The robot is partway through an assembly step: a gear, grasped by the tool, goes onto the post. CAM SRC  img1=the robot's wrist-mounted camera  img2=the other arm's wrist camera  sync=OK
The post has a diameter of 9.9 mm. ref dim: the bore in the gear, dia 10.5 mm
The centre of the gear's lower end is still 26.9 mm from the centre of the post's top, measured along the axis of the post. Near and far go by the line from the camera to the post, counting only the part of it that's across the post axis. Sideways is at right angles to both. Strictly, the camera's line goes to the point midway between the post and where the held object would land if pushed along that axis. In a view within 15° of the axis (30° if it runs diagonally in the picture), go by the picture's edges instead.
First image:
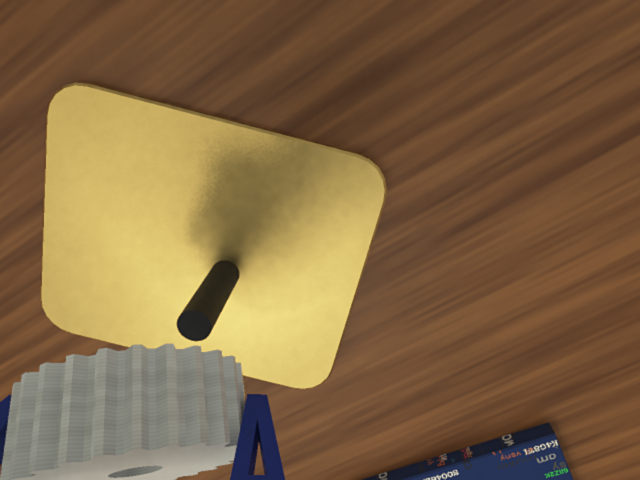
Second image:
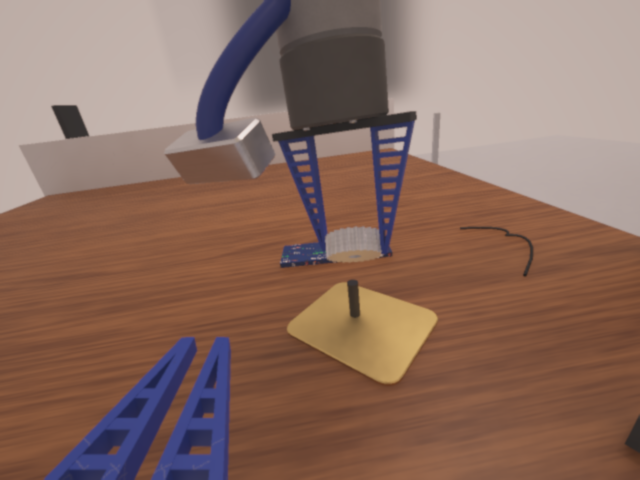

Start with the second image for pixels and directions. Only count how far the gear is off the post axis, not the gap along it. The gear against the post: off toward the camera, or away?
toward the camera
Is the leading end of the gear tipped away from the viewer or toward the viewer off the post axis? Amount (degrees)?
toward, 41°
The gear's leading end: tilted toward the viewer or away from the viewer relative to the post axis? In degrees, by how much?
toward, 41°
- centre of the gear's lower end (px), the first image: [136, 383]
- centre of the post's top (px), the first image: [194, 326]
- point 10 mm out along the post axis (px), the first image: [181, 346]
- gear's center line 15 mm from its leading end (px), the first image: [135, 455]
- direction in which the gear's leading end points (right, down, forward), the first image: [-0.19, -0.84, 0.51]
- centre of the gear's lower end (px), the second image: [354, 256]
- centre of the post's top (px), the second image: [352, 282]
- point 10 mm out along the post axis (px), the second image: [351, 272]
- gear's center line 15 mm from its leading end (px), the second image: [353, 239]
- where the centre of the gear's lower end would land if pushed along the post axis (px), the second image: [356, 284]
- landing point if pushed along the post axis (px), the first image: [177, 321]
